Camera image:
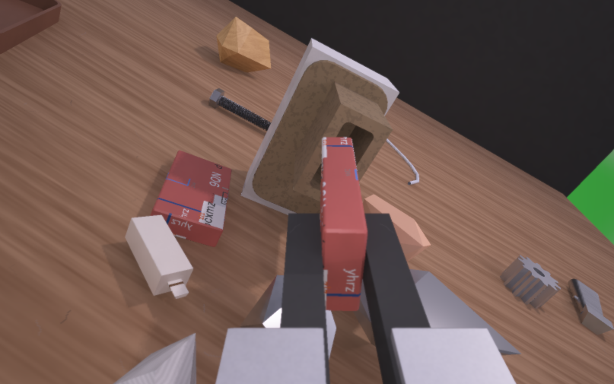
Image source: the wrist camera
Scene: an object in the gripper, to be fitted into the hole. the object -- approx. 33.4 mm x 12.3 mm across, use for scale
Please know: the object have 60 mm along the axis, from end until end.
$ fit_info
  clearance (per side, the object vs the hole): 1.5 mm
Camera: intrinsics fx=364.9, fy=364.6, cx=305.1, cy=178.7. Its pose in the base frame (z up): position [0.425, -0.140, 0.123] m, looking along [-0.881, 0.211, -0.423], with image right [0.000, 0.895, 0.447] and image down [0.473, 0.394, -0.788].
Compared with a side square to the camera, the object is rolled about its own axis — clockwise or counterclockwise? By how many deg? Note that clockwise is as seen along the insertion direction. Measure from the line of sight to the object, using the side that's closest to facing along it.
6 degrees clockwise
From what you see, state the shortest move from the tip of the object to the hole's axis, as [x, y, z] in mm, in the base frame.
[0.0, 3.0, 1.5]
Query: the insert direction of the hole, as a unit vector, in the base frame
[-1.00, 0.00, 0.00]
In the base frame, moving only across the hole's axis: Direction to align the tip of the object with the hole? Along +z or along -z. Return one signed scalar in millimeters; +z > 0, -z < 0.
1.5
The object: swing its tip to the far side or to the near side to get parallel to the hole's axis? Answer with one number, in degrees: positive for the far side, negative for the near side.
3
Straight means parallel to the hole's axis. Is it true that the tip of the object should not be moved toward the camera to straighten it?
Yes
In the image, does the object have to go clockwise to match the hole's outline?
Yes.
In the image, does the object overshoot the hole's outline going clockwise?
No.
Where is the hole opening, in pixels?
(340, 161)
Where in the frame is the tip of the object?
(335, 171)
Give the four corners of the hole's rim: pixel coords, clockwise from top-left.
(345, 120), (375, 134), (336, 197), (308, 185)
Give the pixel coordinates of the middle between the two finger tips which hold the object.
(337, 226)
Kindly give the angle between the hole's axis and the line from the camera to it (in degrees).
26
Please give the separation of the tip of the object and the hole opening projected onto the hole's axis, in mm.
10.6
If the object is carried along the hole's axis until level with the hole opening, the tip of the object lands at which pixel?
(333, 161)
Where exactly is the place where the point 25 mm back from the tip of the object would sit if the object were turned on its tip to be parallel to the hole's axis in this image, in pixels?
(340, 201)
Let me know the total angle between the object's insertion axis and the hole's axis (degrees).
4
